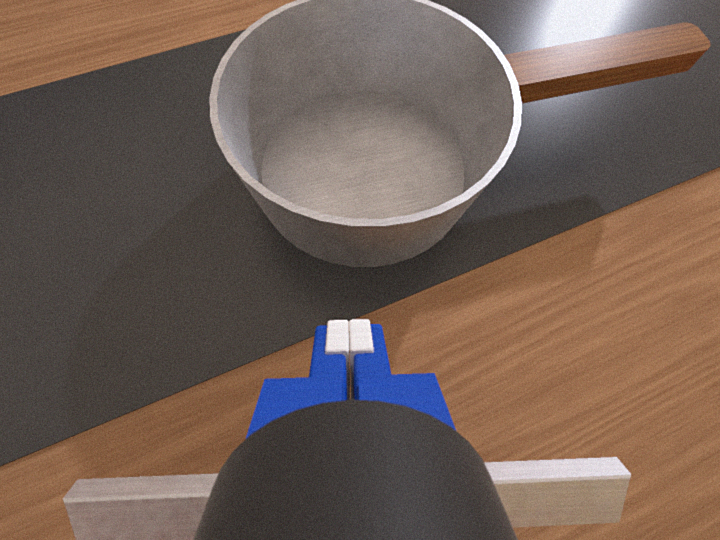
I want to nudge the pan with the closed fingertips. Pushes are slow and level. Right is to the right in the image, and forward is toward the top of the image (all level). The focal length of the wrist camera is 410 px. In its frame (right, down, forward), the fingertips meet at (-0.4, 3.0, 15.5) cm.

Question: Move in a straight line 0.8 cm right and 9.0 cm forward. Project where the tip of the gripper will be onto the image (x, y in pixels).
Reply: (369, 155)

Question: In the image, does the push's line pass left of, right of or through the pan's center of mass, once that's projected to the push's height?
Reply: Through it

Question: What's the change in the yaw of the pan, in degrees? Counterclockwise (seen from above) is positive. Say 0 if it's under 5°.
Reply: 0

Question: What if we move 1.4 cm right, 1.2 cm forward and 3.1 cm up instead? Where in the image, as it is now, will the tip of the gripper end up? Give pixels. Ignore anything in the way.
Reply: (392, 291)

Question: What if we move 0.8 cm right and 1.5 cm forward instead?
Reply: (369, 309)

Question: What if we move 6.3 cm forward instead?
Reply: (350, 205)

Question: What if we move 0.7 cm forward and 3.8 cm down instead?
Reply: (350, 350)
